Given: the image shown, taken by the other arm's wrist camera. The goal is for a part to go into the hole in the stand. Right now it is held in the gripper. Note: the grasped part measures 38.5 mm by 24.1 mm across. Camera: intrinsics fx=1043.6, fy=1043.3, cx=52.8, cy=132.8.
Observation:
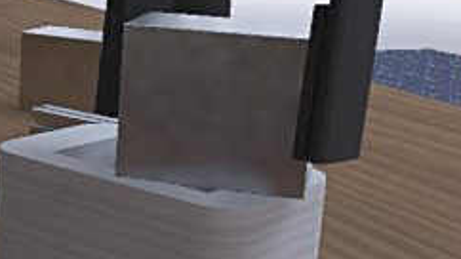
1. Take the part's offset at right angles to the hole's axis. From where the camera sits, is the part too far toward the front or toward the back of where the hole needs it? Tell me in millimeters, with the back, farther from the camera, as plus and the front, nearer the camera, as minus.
-8.3 mm
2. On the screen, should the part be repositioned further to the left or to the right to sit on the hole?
It should be repositioned further to the left.
